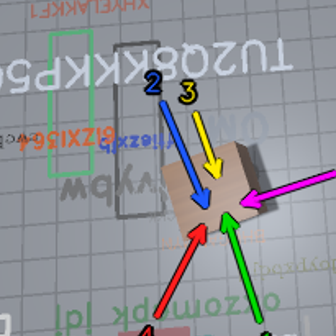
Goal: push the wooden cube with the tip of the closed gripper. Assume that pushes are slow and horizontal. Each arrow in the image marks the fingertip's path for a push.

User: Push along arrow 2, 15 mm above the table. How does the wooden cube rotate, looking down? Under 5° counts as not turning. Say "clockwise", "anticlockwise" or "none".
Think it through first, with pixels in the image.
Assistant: The push goes from [162, 103] to [205, 205].
In the image, it goes mostly down.
The center of mass is at [217, 190].
The push's line passes left of the center of mass.
Pushing down, left of the center of mass, turns it counterclockwise.
Answer: anticlockwise
